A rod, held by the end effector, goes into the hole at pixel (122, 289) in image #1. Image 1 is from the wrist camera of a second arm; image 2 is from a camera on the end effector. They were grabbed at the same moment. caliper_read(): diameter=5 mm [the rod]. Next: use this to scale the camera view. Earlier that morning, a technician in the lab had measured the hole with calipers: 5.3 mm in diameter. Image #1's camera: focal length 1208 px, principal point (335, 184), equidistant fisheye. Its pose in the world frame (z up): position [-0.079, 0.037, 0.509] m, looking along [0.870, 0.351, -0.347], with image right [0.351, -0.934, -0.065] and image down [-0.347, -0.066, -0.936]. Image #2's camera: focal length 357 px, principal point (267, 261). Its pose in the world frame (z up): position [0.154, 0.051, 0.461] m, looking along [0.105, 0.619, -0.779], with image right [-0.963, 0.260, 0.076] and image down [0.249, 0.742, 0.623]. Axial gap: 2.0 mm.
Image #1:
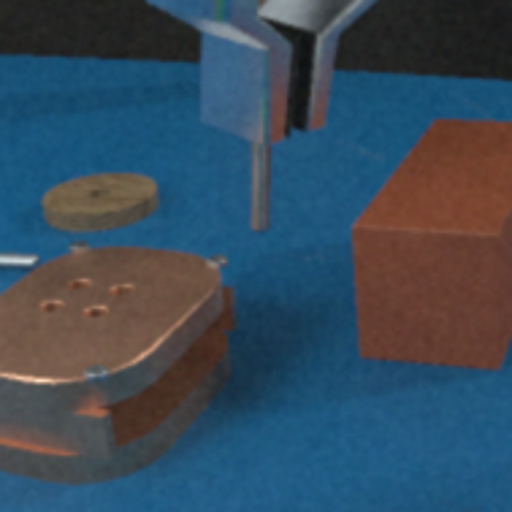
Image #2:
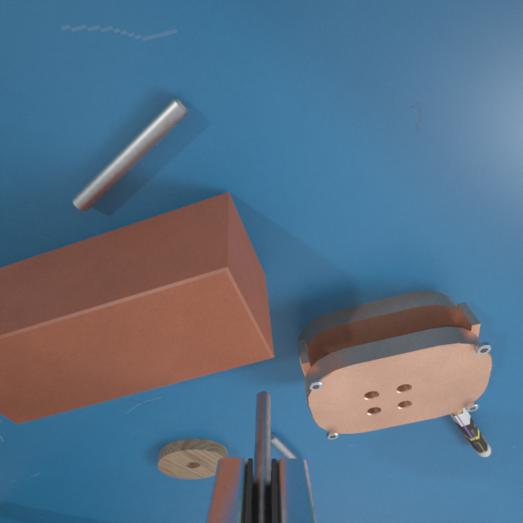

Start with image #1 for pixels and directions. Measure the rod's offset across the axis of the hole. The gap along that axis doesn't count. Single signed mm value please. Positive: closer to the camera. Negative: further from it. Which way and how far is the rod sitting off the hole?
-22.7
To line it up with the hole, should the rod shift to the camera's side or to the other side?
the camera's side
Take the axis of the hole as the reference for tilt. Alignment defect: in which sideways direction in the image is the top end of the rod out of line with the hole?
Right
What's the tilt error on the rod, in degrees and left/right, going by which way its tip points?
5° left
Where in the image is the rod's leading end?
(260, 229)
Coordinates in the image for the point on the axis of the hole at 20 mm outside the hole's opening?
(110, 212)
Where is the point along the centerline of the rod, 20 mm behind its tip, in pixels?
(260, 155)
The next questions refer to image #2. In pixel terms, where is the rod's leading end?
(263, 394)
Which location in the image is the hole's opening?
(371, 395)
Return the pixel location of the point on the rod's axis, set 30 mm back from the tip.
(261, 487)
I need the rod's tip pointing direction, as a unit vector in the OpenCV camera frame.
[0.00, -0.58, 0.81]
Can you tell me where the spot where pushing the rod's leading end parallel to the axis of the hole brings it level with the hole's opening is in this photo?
(262, 389)
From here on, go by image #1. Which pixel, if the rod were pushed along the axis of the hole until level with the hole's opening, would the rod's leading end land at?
(260, 236)
